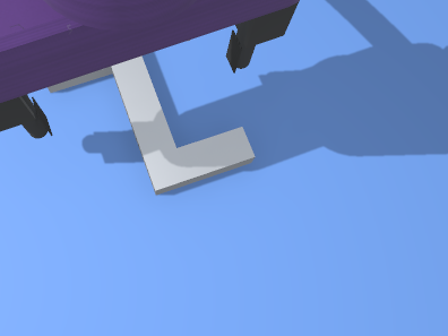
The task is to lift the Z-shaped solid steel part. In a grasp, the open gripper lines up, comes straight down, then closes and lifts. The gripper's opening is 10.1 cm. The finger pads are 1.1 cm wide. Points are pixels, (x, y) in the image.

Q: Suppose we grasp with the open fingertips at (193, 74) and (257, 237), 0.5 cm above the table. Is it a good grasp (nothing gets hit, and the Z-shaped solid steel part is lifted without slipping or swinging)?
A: Yes
